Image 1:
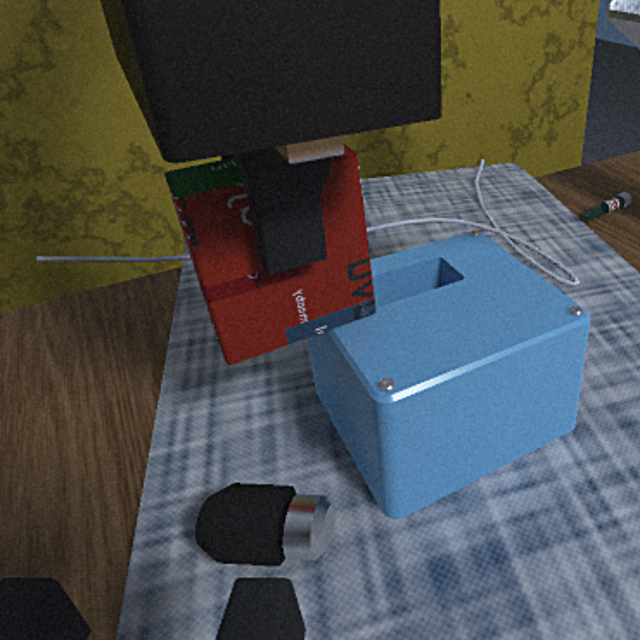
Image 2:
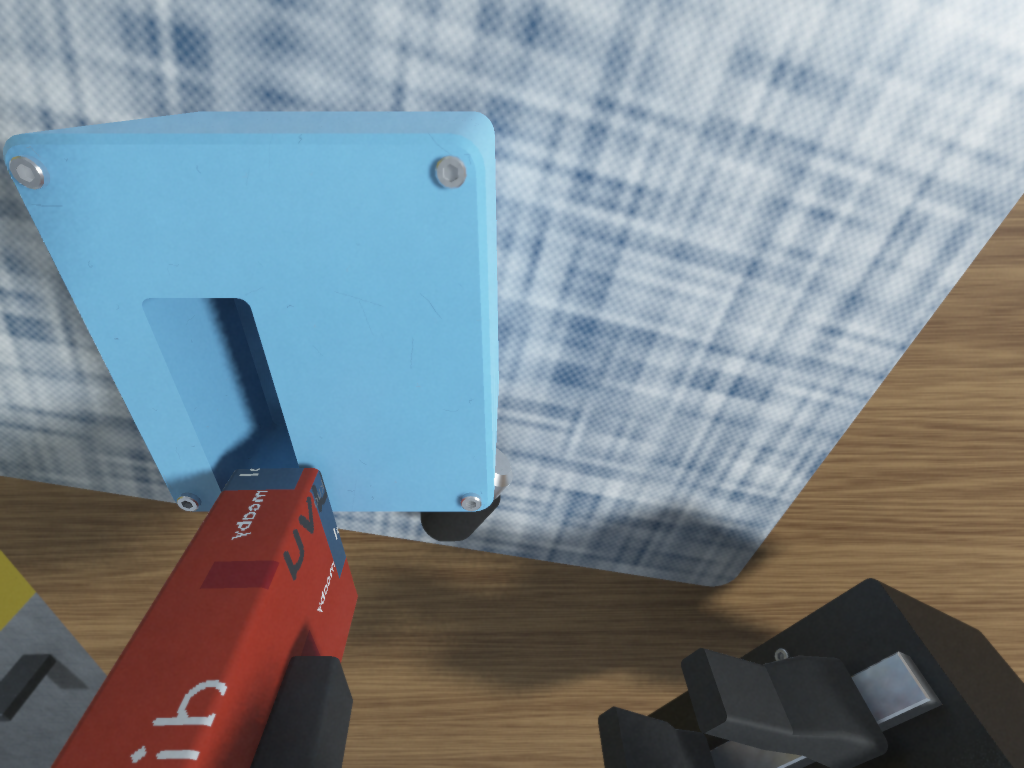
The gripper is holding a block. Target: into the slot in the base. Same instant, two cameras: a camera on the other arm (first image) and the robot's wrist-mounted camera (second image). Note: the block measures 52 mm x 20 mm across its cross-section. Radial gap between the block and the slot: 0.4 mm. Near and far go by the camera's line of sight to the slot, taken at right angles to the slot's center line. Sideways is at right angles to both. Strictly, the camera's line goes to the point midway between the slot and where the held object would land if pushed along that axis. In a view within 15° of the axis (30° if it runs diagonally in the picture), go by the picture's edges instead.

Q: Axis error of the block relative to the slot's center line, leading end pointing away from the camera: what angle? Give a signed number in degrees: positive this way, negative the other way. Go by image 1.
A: +2

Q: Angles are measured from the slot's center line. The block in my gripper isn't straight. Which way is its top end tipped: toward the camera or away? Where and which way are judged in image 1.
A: Toward the camera.

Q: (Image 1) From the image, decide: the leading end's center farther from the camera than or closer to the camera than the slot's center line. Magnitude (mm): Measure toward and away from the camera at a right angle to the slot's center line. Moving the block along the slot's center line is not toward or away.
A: 18 mm closer

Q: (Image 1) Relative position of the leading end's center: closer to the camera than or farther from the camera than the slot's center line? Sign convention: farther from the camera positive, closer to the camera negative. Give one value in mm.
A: -18

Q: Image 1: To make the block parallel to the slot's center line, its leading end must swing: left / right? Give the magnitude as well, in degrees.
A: 2 deg left

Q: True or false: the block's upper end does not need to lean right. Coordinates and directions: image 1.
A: false

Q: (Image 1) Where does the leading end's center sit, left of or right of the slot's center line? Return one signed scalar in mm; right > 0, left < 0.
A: -36

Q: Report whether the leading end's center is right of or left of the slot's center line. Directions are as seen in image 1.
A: left

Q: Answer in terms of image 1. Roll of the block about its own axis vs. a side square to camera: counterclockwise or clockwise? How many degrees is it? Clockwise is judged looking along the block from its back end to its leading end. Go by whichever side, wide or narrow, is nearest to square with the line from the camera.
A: 11 deg counterclockwise
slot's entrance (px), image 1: [394, 285]
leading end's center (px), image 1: [297, 322]
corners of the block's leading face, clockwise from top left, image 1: [214, 332], [356, 285], [378, 312], [227, 366]
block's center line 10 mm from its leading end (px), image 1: [292, 299]
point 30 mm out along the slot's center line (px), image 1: [390, 215]
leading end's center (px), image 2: [302, 541]
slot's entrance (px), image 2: [234, 411]
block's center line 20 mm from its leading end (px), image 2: [273, 615]
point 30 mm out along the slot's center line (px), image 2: [149, 516]
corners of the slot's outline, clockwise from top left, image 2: [138, 298], [248, 298], [308, 499], [224, 499]
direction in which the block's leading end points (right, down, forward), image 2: [-0.02, -0.56, 0.83]
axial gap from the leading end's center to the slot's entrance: 1 mm
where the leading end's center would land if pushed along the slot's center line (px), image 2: [304, 537]
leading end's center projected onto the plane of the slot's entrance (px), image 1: [298, 325]
